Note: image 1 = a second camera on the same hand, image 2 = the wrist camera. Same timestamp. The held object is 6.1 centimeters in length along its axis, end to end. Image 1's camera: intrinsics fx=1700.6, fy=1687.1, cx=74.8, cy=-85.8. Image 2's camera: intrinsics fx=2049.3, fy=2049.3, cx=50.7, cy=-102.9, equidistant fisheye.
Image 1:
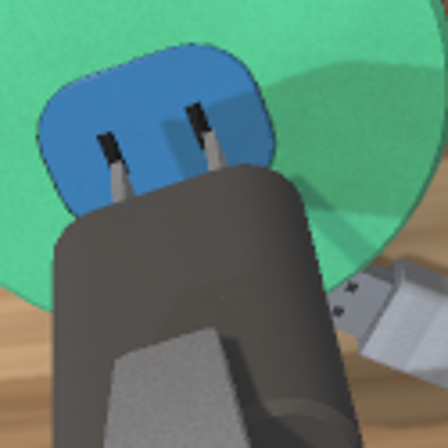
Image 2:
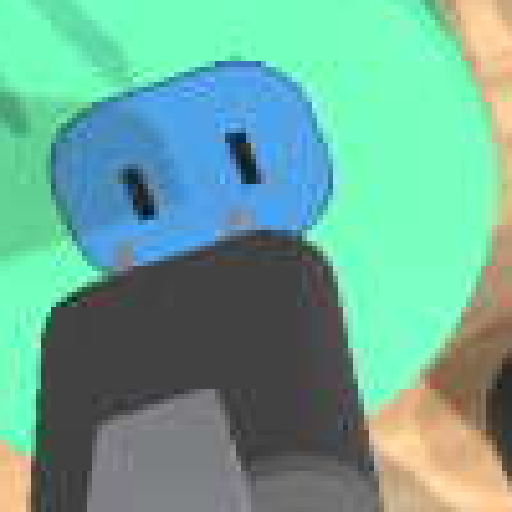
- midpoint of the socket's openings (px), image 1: (156, 140)
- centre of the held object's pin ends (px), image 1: (170, 165)
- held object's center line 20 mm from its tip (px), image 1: (180, 252)
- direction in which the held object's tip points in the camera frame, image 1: [-0.01, -0.39, 0.92]
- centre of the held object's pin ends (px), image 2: (184, 247)
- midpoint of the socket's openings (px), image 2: (191, 176)
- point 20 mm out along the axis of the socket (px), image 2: (200, 262)
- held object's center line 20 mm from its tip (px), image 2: (190, 334)
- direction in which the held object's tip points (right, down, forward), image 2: [0.03, -0.28, 0.96]
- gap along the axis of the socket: 12 mm
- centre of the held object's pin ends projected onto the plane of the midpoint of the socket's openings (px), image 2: (179, 196)
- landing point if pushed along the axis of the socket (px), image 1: (166, 123)

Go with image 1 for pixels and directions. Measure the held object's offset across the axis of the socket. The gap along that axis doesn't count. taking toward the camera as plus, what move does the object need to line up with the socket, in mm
-2 mm

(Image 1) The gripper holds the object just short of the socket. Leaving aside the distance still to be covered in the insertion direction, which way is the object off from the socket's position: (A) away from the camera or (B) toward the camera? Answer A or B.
B

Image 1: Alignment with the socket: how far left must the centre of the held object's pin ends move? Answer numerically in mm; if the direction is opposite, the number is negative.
1

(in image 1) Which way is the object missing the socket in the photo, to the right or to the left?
It's missing it to the right.

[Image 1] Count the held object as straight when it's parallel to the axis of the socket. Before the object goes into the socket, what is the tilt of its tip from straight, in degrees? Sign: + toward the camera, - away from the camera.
+3.3°

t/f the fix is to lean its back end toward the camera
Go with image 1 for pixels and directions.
true

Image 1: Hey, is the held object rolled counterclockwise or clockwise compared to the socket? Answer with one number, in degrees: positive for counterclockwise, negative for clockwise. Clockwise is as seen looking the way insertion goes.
0.0

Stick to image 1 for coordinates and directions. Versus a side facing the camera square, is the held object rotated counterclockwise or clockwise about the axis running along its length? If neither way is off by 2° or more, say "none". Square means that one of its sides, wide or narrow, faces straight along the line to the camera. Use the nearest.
counterclockwise
